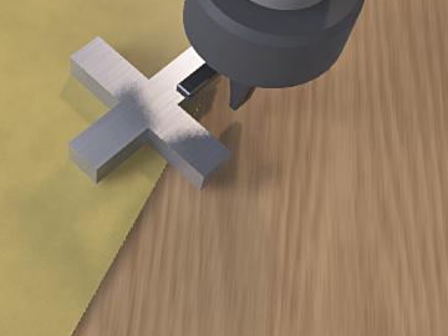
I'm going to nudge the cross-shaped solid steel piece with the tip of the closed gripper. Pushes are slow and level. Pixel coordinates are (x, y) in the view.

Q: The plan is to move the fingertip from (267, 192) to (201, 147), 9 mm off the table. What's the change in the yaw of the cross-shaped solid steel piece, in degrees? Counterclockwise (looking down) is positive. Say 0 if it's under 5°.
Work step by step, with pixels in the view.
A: In the view, it goes mostly left.
The center of mass is at (147, 111).
The push's line passes through the center of mass.
Pushing left, through the center of mass, slides it with almost no turn.
Answer: 0
